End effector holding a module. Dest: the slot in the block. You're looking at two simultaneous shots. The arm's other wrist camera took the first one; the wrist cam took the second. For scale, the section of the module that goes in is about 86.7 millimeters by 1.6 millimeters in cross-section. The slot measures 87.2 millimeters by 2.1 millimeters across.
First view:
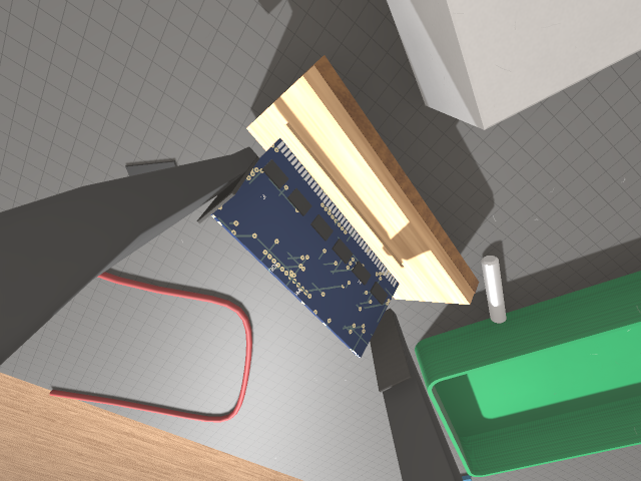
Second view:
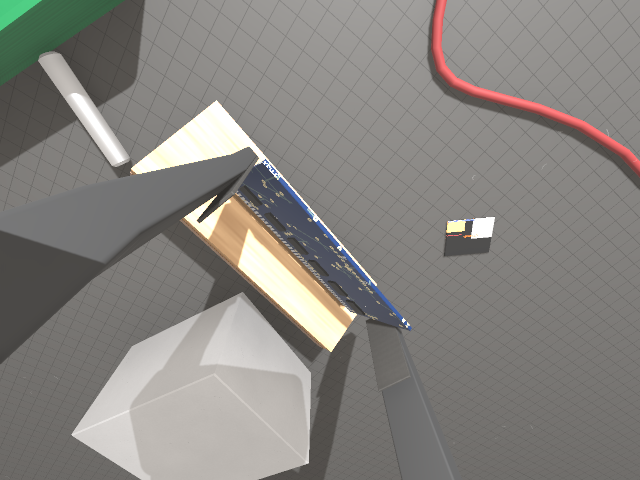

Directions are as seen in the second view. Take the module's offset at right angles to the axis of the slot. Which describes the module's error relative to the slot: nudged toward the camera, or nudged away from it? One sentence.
It's nudged toward the camera.

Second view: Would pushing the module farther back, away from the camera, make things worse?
No
